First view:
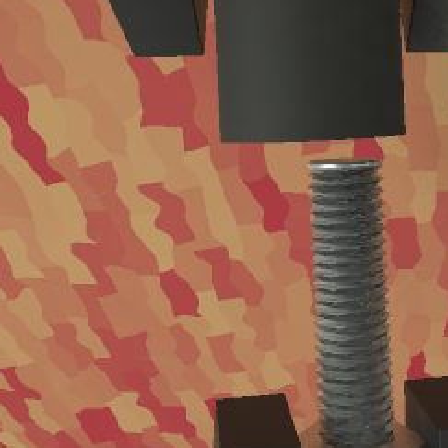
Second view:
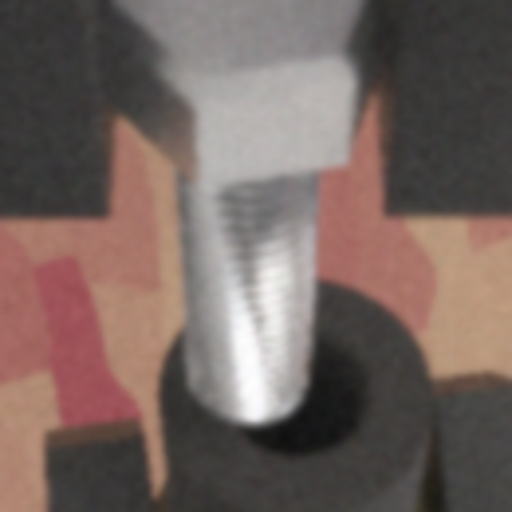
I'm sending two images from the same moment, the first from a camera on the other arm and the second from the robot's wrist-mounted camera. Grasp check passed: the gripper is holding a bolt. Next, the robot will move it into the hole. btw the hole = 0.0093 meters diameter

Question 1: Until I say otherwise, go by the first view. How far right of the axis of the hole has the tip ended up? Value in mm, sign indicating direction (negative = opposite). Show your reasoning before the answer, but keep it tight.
Tip at (344,160), hole at (312,137)
Gap along the axis ≈ 2.4 mm
Pushed straight in, it lands at (343,136)
Its miss has a component of 30.9 px right
Scale that way ≈ 9.82 px/mm
Offset = 30.9 / 9.82 = 3.1 mm
Answer: 3.1
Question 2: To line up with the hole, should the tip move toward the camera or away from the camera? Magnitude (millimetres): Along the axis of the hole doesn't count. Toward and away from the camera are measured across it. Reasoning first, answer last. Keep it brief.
The first view: tip at (344,160), hole at (312,137)
The second view: tip at (247,373), hole at (295,392)
Let g be the gap along the axis, d the offset away from the first view's camera, and s the offset to the right in the first view
s ≈ 3.1 mm
In the first view it looks 2.4 mm out along the axis: 1.0 g - 0.03 d = 2.4
In the second view it looks 1.0 mm out along the axis: 0.49 g + 0.84 d - 0.22 s = 1.0
Solving: g = 2.4 mm, d = 0.6 mm
Answer: toward, 0.6 mm
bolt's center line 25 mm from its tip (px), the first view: (355,401)
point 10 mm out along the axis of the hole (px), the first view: (317,235)
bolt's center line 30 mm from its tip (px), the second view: (246,66)
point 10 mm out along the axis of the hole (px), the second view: (299,311)
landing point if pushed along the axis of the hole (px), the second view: (248,392)
